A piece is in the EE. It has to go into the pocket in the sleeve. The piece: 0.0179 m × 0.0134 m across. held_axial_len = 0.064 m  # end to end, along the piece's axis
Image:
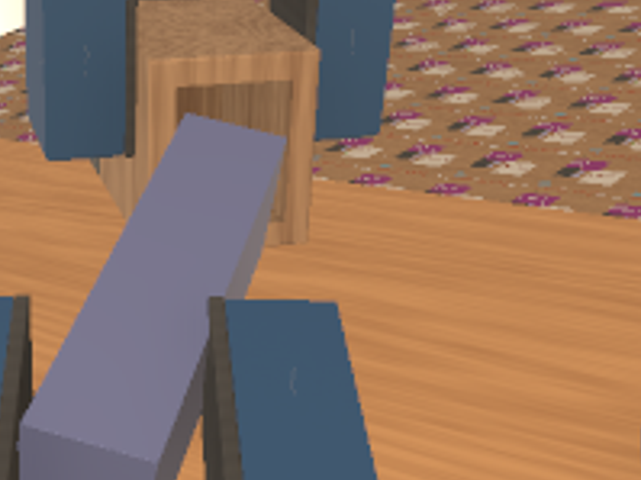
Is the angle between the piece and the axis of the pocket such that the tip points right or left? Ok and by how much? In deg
right, 28°

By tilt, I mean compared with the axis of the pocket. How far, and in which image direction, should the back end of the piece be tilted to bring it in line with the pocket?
28° to the right

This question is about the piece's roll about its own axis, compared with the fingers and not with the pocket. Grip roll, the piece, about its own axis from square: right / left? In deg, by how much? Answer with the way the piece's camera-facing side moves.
right, 6°

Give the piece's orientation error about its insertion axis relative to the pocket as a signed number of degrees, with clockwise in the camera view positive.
7°

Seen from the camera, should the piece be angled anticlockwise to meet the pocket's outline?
Yes

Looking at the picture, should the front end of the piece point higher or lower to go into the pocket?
lower

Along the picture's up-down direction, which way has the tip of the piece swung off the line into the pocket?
Upward

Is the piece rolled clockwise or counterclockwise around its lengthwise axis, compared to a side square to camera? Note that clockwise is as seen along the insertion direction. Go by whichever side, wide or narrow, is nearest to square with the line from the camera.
counterclockwise

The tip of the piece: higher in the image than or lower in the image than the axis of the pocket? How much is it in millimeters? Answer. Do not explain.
higher, 1.9 mm

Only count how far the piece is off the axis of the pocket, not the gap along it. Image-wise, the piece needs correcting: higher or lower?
Lower

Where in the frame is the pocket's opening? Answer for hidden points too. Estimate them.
(232, 156)

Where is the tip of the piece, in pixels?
(225, 183)

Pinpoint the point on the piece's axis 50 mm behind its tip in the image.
(118, 421)

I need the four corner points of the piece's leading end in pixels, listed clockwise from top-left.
(186, 112), (287, 137), (262, 251), (167, 226)

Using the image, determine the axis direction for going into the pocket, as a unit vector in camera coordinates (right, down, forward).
[-0.22, -0.45, 0.86]

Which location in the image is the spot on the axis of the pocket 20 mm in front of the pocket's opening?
(276, 206)

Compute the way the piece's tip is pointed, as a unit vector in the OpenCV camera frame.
[0.27, -0.60, 0.76]

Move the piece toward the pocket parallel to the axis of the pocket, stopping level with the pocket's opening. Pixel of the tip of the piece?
(194, 146)

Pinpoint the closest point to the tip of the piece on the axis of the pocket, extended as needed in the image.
(265, 194)
